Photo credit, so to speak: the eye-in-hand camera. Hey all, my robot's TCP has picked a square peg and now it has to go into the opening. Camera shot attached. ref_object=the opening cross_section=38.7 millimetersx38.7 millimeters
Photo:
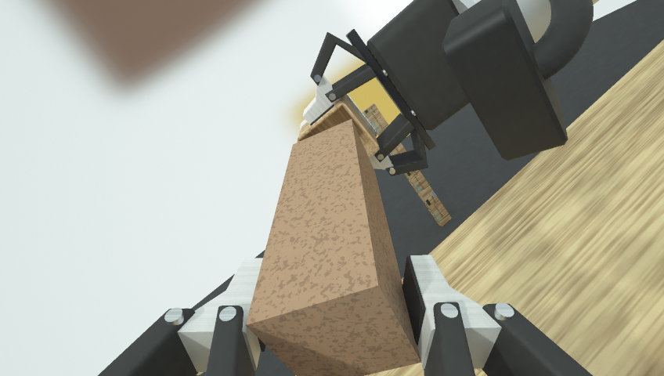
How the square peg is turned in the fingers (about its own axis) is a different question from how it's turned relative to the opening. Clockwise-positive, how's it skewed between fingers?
-23°
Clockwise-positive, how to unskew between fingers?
+23°
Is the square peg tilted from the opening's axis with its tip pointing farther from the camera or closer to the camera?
closer
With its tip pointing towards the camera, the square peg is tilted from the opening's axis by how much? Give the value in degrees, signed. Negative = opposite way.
4
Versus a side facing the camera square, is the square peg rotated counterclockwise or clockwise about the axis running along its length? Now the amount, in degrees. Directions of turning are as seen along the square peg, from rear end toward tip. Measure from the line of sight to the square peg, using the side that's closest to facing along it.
23 degrees counterclockwise
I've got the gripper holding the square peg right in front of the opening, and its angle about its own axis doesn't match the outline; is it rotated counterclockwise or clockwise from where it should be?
It's rotated 15° clockwise from where it should be.
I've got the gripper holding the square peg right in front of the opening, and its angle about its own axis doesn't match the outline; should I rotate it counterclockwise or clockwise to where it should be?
Rotate it 15° counterclockwise.
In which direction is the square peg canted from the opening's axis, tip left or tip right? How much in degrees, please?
1 degree left
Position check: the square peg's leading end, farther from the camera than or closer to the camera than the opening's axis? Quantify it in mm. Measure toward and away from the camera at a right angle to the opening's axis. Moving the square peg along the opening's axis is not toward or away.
1.6 mm closer
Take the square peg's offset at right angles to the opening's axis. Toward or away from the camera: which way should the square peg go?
Away from the camera
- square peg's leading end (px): (334, 158)
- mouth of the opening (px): (338, 144)
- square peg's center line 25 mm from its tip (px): (335, 179)
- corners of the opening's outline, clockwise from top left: (299, 140), (342, 105), (376, 148), (334, 179)
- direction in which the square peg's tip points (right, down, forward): [0.00, -0.53, 0.85]
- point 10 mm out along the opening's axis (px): (338, 149)
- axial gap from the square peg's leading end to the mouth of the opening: 28.9 mm
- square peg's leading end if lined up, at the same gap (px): (338, 161)
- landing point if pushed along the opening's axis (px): (335, 142)
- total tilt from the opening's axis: 4 degrees
